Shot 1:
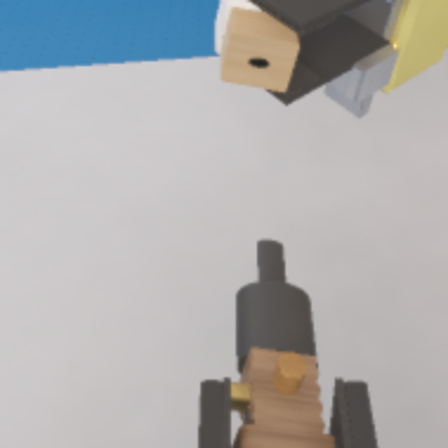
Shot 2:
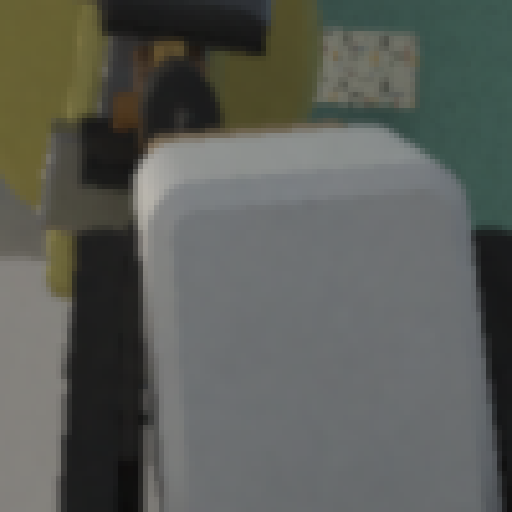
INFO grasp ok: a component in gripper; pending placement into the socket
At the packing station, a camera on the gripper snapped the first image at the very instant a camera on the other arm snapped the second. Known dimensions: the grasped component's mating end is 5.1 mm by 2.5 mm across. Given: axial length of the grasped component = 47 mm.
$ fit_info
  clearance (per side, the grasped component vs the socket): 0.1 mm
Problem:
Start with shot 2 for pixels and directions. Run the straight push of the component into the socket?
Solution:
Yes. It's lined up and straight, so guide it straight in.
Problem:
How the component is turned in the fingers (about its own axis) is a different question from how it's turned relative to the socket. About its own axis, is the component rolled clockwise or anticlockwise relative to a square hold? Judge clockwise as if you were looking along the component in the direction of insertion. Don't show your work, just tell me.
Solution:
Clockwise
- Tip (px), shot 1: (270, 244)
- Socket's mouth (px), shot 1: (259, 62)
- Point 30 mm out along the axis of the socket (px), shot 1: (263, 136)
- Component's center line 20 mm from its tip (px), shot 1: (275, 337)
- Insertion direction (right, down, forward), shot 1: [0.01, -0.50, 0.86]
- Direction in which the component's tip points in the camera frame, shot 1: [0.01, -0.50, 0.86]
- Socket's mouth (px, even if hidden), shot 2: (258, 259)
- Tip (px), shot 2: (192, 140)
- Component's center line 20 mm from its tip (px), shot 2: (179, 117)
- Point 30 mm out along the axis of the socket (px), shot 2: (219, 189)
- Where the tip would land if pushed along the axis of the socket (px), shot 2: (257, 259)
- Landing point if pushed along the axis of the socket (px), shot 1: (259, 62)
